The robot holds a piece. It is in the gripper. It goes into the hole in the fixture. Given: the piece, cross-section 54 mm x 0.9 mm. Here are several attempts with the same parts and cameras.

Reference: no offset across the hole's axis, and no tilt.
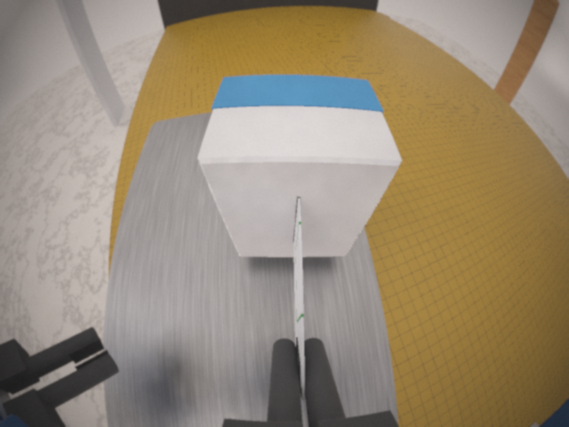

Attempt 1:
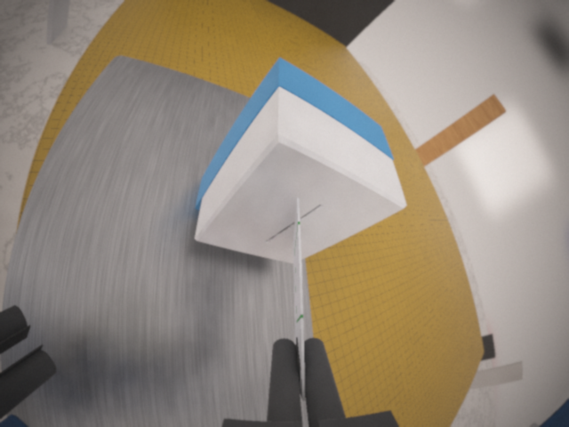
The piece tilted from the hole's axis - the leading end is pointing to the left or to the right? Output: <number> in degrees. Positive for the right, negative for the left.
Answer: 0
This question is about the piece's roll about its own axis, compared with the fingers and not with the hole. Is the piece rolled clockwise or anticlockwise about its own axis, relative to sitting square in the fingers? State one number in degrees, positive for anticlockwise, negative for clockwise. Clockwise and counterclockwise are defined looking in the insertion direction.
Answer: 0
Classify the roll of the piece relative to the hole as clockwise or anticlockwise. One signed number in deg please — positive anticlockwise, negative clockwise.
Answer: 33
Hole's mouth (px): (289, 226)
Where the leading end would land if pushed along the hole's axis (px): (295, 223)
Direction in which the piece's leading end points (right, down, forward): [-0.01, -0.87, 0.49]

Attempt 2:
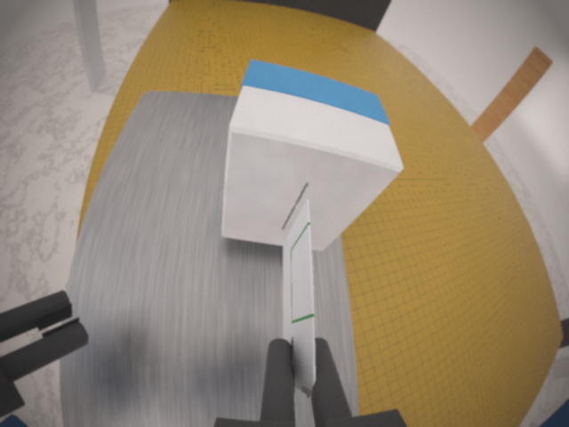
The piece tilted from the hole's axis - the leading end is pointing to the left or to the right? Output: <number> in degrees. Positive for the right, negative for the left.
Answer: -2
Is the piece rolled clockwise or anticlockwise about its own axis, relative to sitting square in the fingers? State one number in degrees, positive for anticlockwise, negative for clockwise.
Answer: -12
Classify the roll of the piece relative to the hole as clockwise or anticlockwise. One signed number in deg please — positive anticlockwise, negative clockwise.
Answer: 2
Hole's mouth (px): (292, 210)
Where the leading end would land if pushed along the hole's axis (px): (294, 208)
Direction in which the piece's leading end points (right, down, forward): [0.00, -0.86, 0.50]

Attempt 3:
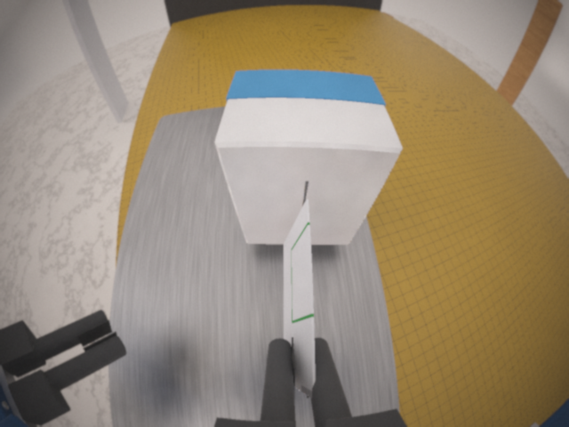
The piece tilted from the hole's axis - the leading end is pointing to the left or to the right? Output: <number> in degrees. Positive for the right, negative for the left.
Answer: -1
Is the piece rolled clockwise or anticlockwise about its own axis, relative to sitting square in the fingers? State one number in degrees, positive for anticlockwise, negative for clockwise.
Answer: -11
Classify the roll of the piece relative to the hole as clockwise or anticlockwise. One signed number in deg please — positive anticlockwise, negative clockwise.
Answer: -11
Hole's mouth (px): (303, 209)
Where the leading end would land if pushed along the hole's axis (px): (293, 207)
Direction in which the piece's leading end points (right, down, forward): [0.00, -0.86, 0.50]

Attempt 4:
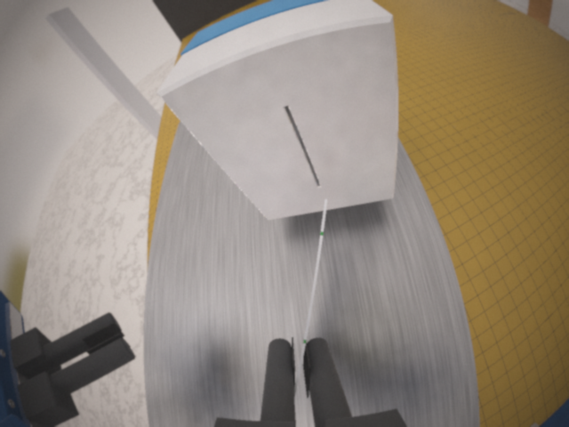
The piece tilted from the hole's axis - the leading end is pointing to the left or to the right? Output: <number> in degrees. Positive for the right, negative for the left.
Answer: 12
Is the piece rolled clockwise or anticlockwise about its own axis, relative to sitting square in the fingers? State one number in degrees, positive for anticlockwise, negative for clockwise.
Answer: 8
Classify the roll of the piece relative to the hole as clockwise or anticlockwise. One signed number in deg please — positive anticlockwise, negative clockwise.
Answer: -13
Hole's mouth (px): (306, 153)
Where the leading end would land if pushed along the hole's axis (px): (320, 182)
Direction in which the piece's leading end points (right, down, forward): [0.16, -0.97, 0.20]

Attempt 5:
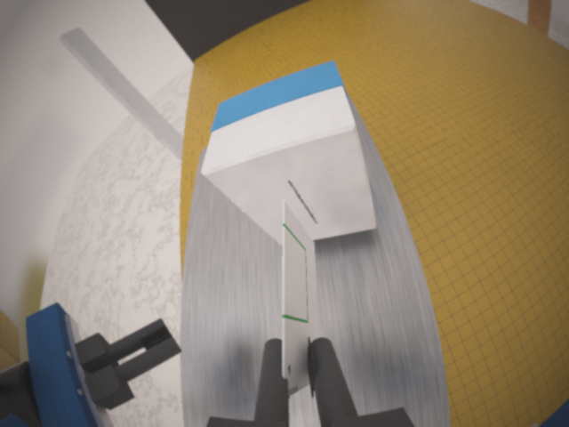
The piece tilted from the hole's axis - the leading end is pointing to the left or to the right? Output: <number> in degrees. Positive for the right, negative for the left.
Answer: 0
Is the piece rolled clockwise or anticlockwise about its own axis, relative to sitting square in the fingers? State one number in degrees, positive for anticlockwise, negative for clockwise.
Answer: 21
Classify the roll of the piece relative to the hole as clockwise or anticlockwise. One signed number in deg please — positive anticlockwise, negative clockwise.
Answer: -2
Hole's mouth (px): (305, 205)
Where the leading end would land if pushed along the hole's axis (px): (300, 197)
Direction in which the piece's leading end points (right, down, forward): [0.00, -0.86, 0.50]
